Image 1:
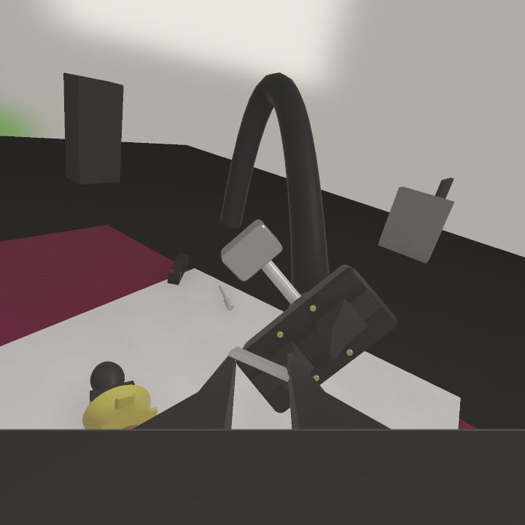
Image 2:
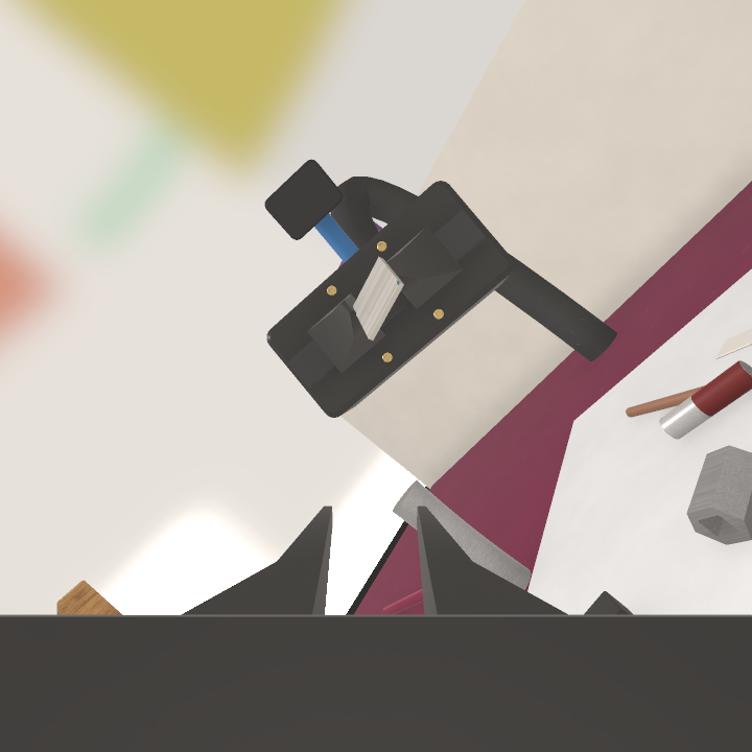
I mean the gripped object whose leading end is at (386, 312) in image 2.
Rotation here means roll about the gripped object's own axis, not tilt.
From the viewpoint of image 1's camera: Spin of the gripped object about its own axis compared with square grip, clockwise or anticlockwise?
clockwise
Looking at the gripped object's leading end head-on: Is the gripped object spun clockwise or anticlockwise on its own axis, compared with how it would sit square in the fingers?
anticlockwise
